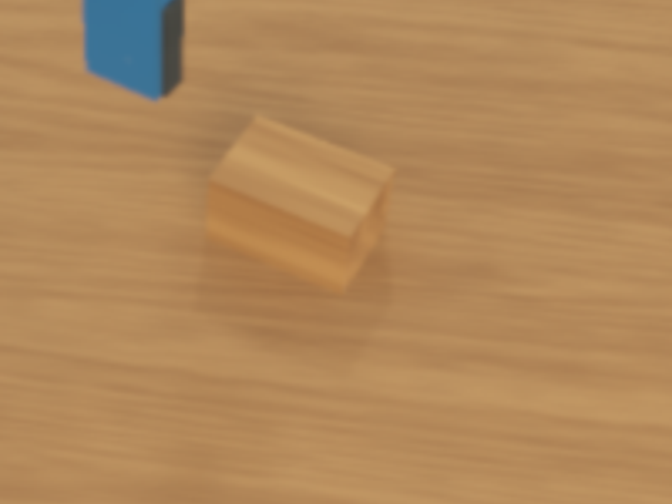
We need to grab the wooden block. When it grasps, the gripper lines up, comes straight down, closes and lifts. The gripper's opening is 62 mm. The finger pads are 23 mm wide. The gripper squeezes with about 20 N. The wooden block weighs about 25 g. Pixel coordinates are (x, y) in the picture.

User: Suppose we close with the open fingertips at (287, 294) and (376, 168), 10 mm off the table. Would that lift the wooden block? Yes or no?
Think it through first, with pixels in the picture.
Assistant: Way in: clear.
The fingers overlap it by 17 mm from their tips.
Width at the pads: 32 mm
Once gripped, the pads press on it head-on.
Weight: about 25 g
Center of mass: (298, 204), 16 mm horizontally from the middle of where it's gripped
The pads can hold that.
Answer: Yes
